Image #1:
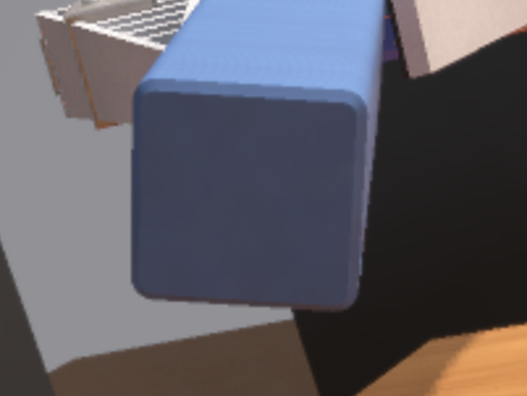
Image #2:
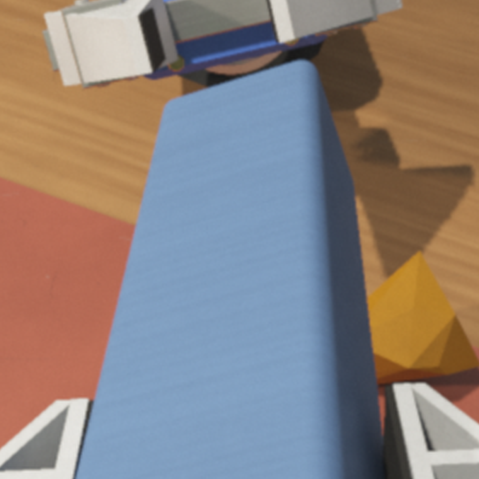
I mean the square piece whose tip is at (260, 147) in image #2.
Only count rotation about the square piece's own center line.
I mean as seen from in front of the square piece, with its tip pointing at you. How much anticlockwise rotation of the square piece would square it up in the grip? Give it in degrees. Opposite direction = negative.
16
